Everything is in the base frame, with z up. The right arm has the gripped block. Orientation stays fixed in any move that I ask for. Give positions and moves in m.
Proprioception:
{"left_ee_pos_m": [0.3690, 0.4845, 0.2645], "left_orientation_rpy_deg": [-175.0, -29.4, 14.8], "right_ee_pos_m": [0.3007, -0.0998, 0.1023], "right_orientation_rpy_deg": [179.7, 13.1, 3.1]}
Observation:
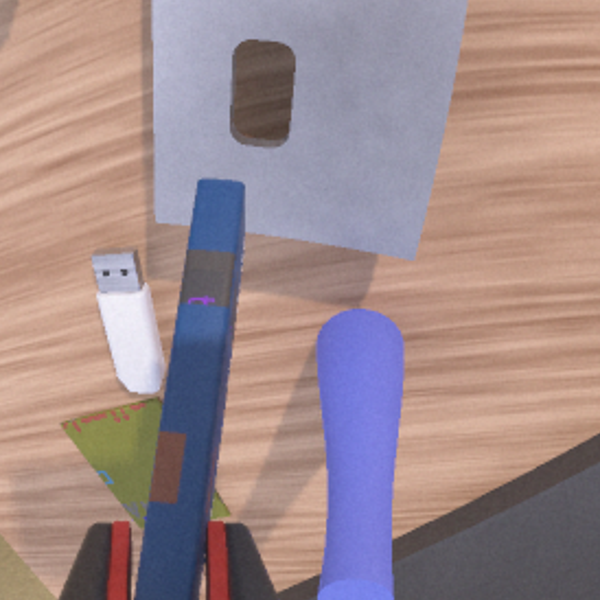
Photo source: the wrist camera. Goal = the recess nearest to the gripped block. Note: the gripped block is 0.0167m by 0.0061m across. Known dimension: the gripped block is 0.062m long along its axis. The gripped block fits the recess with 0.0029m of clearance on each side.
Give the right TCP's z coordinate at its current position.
0.1023 m

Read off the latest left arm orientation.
[-175.0, -29.4, 14.8]
